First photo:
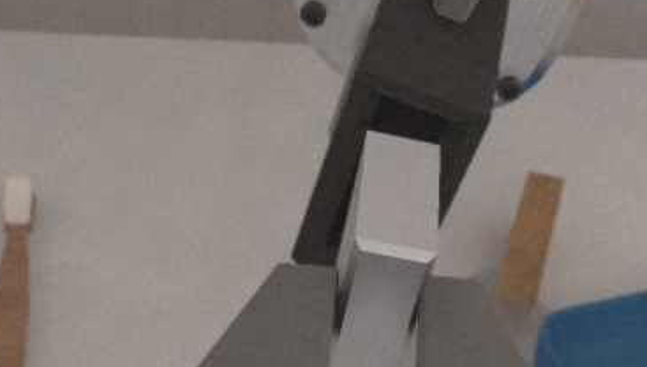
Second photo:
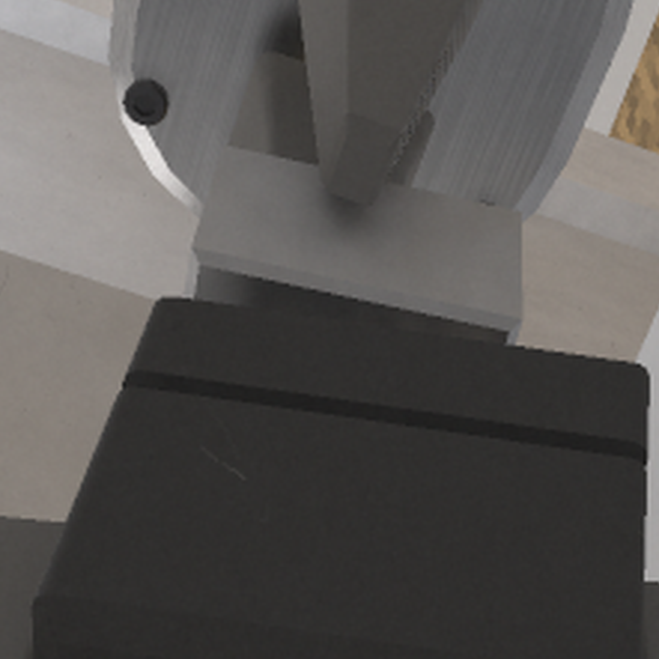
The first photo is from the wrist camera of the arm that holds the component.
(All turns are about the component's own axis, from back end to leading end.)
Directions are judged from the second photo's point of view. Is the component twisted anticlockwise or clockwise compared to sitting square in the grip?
anticlockwise
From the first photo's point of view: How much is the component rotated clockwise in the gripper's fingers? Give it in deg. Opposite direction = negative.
8
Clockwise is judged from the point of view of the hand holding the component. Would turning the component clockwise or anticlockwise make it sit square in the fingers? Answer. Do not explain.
anticlockwise
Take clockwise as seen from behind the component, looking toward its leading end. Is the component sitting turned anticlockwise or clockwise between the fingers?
clockwise
